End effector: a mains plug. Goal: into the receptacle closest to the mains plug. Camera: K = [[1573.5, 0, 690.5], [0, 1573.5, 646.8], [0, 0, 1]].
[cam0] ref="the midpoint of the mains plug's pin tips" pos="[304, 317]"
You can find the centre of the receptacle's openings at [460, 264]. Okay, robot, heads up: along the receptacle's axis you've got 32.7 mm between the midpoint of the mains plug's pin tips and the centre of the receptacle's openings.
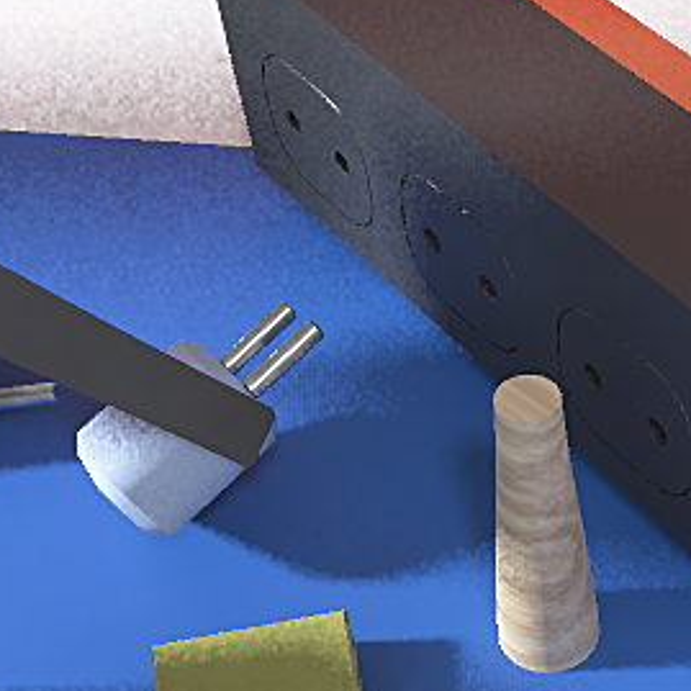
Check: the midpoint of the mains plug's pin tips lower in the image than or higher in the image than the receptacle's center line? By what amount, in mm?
higher, 5.0 mm
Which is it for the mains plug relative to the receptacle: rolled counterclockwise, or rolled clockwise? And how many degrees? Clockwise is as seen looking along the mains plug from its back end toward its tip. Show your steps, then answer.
Across its tip, its midline runs from [297, 309] to [311, 324]
Matched to the receptacle, that would run from [299, 311] to [309, 323]
So it's rolled about 28° counterclockwise
Final answer: counterclockwise, 28°
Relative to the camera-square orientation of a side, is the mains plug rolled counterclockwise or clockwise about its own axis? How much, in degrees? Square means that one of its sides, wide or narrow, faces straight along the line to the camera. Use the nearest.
clockwise, 19°
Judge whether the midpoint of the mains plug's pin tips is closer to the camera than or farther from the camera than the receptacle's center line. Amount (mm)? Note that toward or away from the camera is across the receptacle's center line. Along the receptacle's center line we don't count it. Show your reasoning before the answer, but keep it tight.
Tip at [304, 317], receptacle at [460, 264]
Gap along the axis ≈ 32.7 mm
Pushed straight in, it lands at [438, 247]
Its miss has a component of 11.3 px farther from the camera
Scale that way ≈ 1.93 px/mm
Offset = 11.3 / 1.93 = 5.9 mm
Final answer: farther, 5.9 mm
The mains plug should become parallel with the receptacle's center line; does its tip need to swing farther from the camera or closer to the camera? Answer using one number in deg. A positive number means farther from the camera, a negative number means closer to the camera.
+14
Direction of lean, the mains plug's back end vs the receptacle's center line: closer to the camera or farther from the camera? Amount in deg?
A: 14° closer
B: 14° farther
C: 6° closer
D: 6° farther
B
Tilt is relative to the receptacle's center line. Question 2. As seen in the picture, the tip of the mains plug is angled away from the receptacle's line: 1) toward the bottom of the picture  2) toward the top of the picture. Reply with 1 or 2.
2
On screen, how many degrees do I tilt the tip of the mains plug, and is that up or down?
14°, down
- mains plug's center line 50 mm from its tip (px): [117, 490]
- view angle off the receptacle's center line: 66°
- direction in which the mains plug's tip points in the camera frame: [0.71, -0.70, 0.09]
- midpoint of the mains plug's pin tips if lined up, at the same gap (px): [325, 335]
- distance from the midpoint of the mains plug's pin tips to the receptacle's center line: 7.7 mm
